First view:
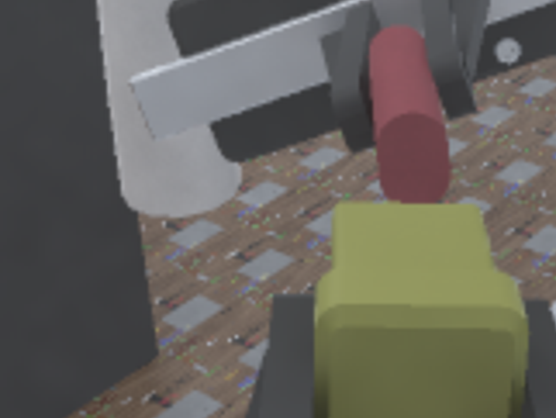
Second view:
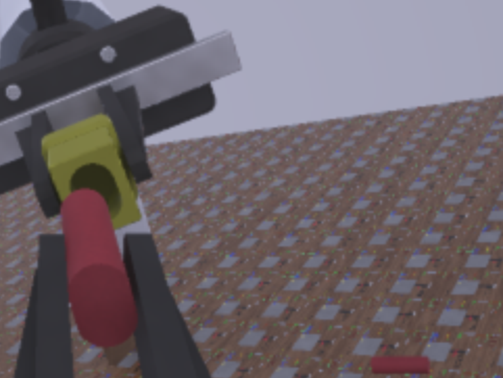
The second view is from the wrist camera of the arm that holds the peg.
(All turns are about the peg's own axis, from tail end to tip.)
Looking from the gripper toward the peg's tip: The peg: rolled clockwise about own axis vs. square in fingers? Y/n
no
